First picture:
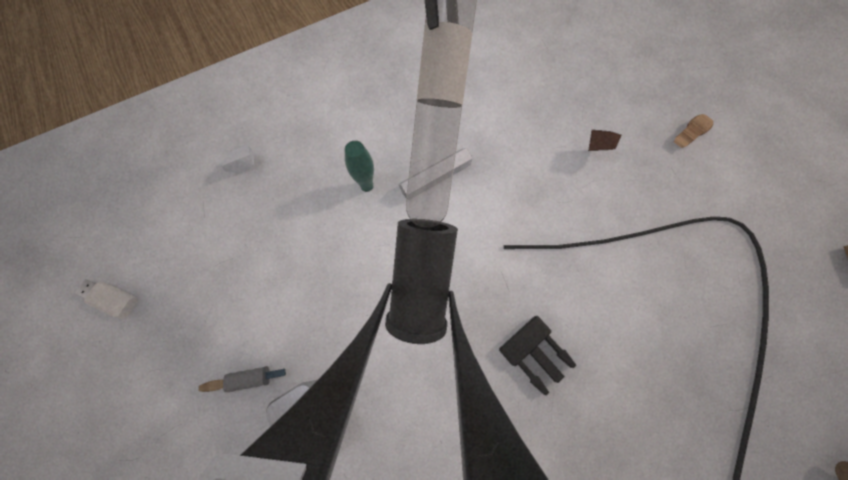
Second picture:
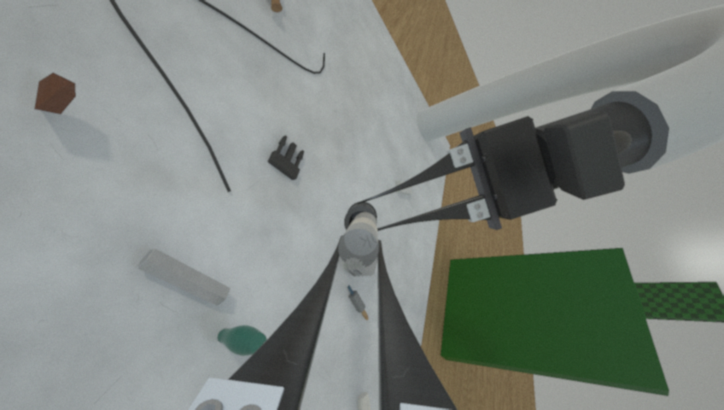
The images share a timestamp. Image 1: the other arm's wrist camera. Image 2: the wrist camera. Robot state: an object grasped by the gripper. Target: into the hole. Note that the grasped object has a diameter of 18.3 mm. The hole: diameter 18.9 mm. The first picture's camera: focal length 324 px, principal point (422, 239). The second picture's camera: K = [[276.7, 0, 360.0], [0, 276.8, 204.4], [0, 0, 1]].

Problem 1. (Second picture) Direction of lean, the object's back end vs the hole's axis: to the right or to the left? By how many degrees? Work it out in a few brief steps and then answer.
Tip at (365, 222)
50 mm back along its center line: (362, 231)
If it were straight, that would be at (364, 232)
The difference has a component of 1.4 px to the left
At about 1.57 px/mm, that's 1.4 / 1.57 = 0.9 mm
Its back end leans asin(0.9 / 50) = 1° that way, so its tip points to the right
=> Left, 1°
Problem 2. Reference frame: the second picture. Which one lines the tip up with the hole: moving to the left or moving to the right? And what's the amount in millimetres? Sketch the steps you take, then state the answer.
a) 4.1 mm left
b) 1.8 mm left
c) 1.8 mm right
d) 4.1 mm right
Tip at (365, 222), hole at (360, 222)
Gap along the axis ≈ 0.2 mm
Pushed straight in, it lands at (365, 222)
Its miss has a component of 5.0 px to the right
Scale that way ≈ 1.22 px/mm
Offset = 5.0 / 1.22 = 4.1 mm
=> a
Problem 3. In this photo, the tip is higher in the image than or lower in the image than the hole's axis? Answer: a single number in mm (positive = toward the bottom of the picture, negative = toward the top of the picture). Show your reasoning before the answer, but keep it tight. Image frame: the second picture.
Tip at (365, 222), hole at (360, 222)
Gap along the axis ≈ 0.2 mm
Pushed straight in, it lands at (365, 222)
Its miss has a component of 0.2 px toward the bottom of the picture
Scale that way ≈ 1.22 px/mm
Offset = 0.2 / 1.22 = 0.2 mm
=> 0.2
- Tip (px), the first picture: (424, 226)
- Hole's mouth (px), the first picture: (427, 225)
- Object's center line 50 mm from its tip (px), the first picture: (439, 104)
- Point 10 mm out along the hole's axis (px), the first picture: (430, 203)
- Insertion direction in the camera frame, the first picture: [-0.11, 0.96, 0.26]
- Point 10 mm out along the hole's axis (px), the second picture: (360, 223)
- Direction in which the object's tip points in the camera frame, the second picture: [0.05, -0.05, 1.00]
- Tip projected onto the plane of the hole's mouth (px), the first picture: (424, 227)
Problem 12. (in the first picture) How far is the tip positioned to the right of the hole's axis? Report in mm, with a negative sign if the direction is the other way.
-1.4
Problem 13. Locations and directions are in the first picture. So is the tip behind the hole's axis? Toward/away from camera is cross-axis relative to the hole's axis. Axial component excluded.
No
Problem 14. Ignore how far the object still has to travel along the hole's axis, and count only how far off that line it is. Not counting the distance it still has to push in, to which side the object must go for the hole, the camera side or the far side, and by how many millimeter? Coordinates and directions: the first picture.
To the far side, 3.8 mm.
